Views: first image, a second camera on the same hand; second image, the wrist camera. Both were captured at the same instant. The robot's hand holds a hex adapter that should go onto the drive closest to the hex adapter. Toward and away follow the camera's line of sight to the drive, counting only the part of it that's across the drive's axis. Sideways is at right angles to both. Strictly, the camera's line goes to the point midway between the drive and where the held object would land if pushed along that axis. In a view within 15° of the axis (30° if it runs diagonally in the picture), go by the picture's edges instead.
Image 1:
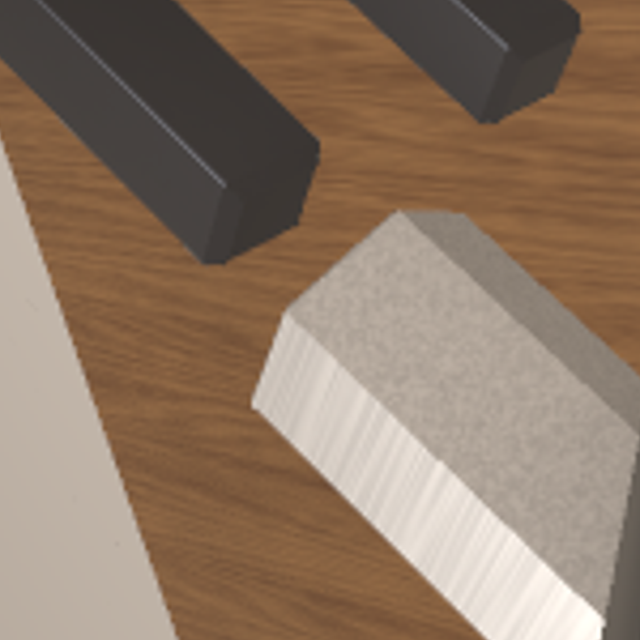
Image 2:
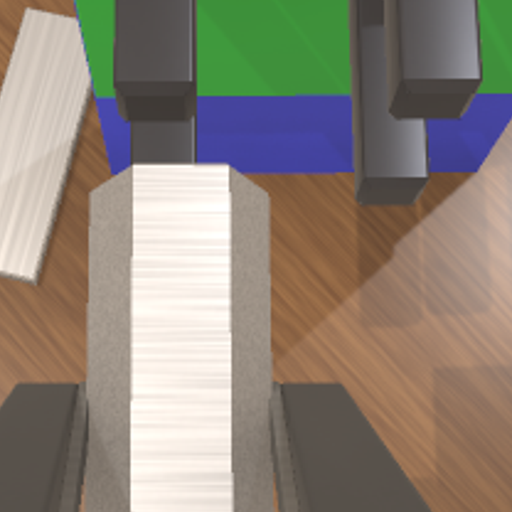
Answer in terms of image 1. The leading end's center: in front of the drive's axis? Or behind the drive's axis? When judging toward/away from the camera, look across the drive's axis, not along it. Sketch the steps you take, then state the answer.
Image 1: leading end at [356, 304], drive at [272, 213]
Image 2: leading end at [179, 190], drive at [155, 109]
Let g be the gap along the axis, d the offset away from image 1's camera, and s the offset downward in image 1
s ≈ 0.4 mm
In image 1 it looks 8.7 mm out along the axis: 0.91 g + 0.41 d = 8.7
In image 2 it looks 2.8 mm across the axis (right is positive): -0.77 d - 0.63 s = 2.8
Solving: g = 11.3 mm, d = -4.0 mm
=> In front
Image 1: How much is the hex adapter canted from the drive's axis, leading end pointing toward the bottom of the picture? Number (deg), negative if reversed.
1
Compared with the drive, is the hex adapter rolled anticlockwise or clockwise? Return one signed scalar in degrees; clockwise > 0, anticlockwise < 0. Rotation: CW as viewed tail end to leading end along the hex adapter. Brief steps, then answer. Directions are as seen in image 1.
Across its leading end, its midline runs from [265, 356] to [439, 255]
Matched to the drive, that would run from [264, 360] to [440, 252]
So it's rolled about 2° clockwise
=> 2
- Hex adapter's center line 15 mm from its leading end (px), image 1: [503, 444]
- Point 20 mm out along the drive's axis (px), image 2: [154, 270]
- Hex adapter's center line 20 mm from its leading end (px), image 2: [179, 362]
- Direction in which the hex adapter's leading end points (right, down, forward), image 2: [0.00, -0.98, 0.19]
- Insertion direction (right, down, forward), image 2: [0.00, -0.98, 0.21]
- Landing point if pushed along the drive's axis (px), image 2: [179, 99]
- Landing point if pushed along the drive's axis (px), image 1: [253, 201]
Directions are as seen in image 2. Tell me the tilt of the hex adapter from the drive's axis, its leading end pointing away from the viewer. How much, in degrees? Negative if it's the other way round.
-1
